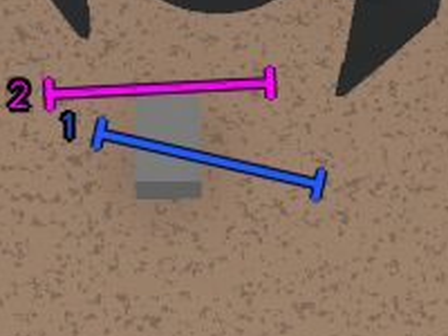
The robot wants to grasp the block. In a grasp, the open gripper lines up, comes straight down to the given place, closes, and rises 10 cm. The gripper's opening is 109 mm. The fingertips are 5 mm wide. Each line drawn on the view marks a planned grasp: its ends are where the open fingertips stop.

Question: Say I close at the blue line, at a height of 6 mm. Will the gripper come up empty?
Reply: No.
